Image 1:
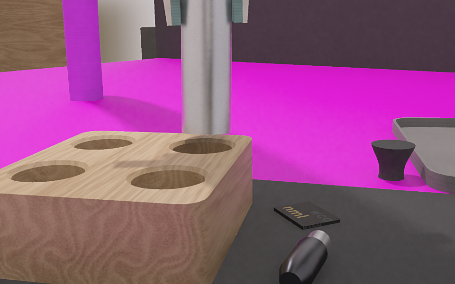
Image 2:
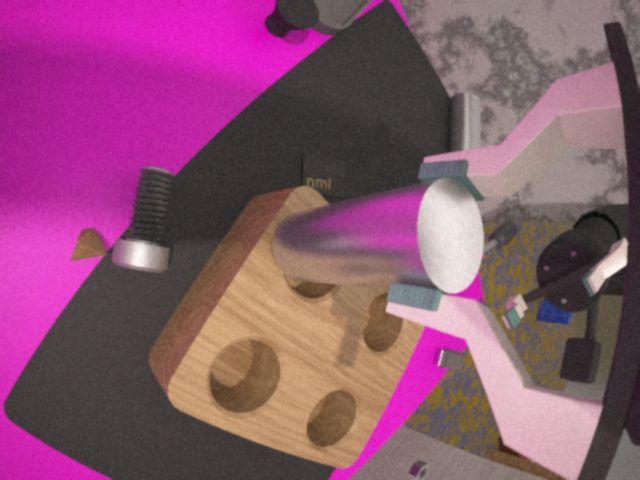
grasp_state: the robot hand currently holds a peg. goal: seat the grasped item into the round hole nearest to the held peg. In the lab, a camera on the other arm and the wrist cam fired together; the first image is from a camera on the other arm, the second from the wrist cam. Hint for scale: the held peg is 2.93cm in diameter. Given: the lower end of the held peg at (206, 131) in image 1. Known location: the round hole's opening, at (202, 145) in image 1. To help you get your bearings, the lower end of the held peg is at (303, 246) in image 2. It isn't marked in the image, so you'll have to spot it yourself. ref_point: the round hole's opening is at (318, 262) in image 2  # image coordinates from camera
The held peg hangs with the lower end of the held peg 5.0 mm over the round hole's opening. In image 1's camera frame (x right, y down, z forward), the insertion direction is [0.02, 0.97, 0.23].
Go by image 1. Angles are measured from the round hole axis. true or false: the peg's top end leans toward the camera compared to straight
false

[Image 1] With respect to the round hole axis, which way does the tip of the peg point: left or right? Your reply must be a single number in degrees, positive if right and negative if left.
-1

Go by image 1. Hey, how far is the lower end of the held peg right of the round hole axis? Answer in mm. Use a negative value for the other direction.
2.7

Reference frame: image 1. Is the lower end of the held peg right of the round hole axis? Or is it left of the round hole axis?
right

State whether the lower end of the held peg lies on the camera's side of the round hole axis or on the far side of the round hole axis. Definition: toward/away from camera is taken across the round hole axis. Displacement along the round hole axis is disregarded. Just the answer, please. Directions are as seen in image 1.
far side
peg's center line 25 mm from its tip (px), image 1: (206, 89)
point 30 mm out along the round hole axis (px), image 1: (200, 92)
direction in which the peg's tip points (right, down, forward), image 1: [0.00, 0.99, 0.13]
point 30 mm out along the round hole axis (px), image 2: (365, 266)
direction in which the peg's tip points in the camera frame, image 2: [-0.54, 0.05, 0.84]
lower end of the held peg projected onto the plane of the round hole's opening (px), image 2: (297, 245)
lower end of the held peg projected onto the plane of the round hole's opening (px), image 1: (206, 140)
